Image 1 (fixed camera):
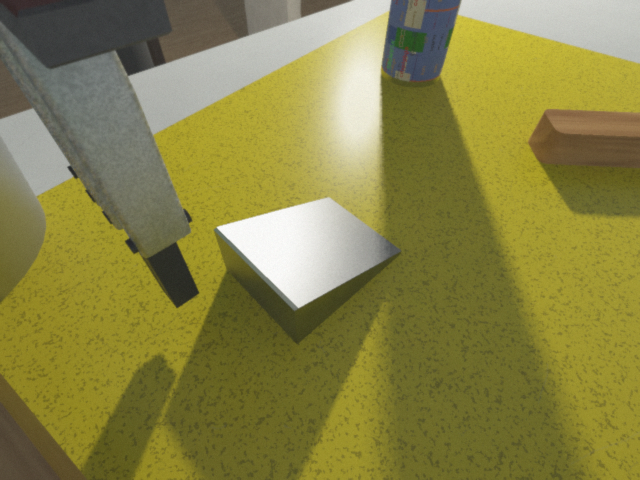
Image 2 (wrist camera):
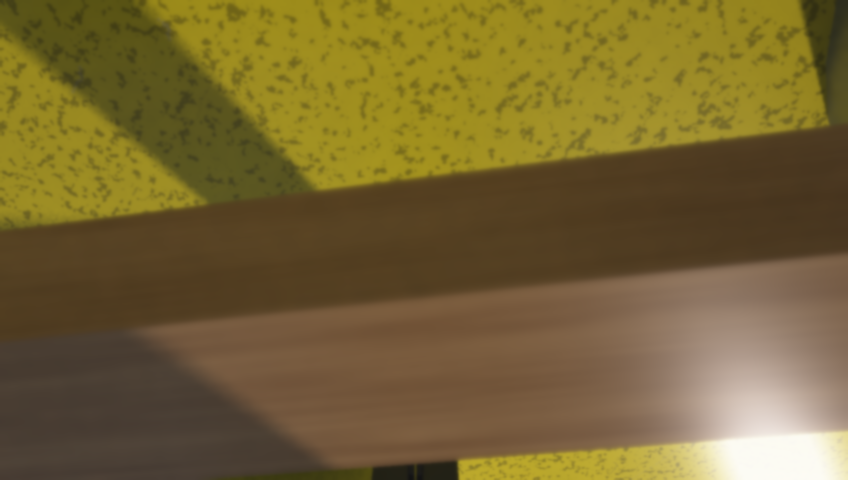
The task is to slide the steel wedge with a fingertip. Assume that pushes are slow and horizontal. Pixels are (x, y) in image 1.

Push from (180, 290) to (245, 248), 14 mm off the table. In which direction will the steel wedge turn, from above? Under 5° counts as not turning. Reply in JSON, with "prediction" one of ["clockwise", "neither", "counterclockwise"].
{"prediction": "clockwise"}
